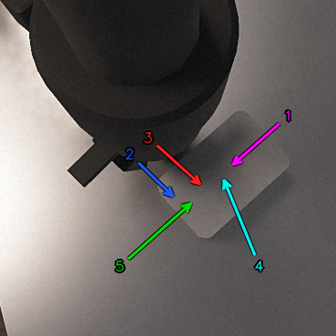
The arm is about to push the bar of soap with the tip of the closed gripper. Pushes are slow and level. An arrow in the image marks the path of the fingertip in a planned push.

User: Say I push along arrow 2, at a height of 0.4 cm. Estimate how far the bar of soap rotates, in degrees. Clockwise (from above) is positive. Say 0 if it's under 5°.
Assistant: -23
